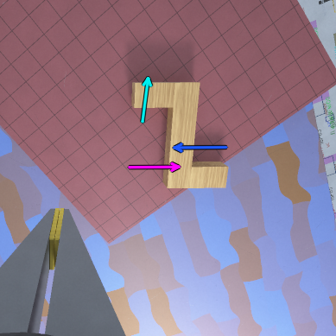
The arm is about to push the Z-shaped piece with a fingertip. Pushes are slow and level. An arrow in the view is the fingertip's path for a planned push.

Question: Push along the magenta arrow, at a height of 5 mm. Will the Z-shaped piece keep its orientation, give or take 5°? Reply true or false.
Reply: false
